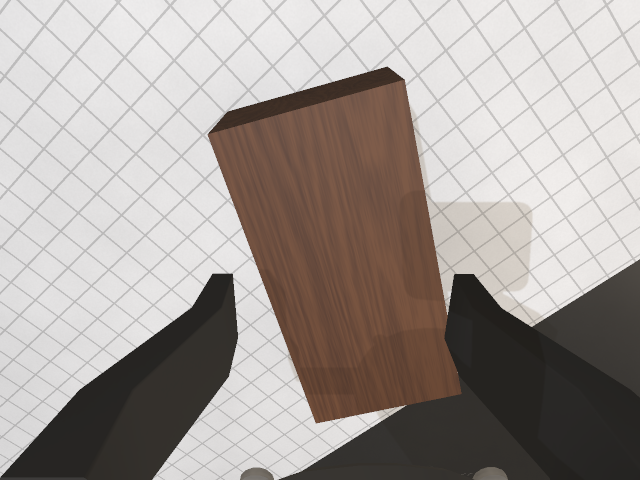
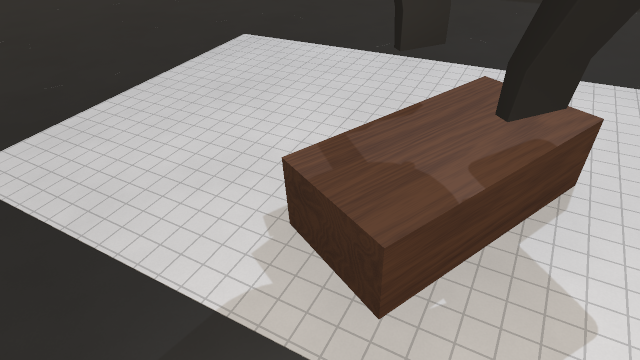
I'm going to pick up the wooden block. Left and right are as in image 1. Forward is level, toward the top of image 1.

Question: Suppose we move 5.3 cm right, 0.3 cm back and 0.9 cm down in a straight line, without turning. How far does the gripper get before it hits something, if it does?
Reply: All the way
